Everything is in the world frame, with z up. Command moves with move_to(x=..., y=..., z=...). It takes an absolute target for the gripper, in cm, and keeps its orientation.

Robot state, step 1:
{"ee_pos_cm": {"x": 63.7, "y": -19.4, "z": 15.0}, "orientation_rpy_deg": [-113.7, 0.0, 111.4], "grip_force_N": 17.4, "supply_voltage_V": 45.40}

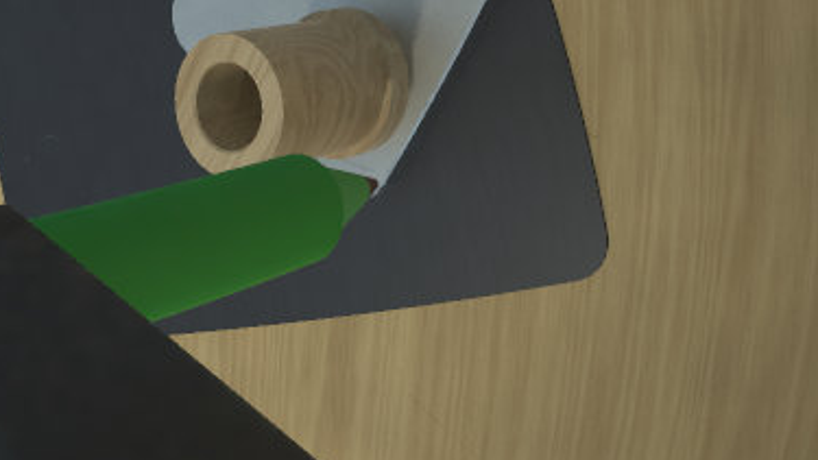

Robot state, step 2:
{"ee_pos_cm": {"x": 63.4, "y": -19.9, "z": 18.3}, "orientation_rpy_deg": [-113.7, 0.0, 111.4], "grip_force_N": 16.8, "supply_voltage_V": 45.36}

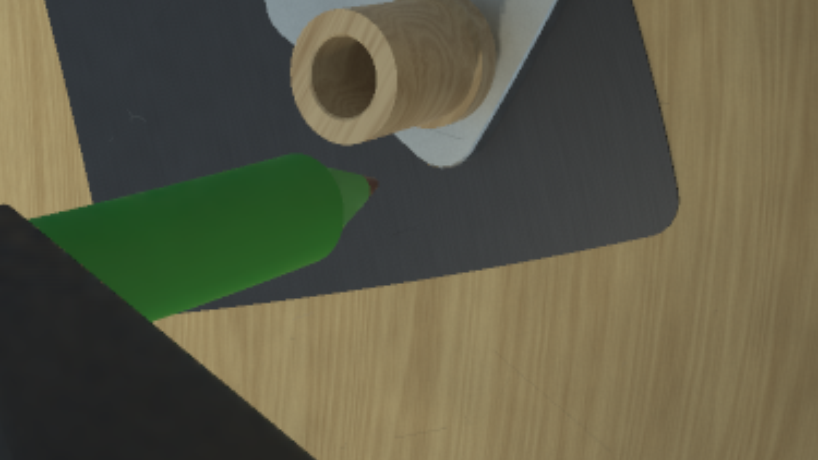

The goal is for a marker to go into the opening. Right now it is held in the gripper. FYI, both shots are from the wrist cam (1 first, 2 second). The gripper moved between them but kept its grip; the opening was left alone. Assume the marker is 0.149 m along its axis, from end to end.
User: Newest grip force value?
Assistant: 16.8 N

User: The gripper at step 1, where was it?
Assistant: {"x": 63.7, "y": -19.4, "z": 15.0}

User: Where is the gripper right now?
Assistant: {"x": 63.4, "y": -19.9, "z": 18.3}
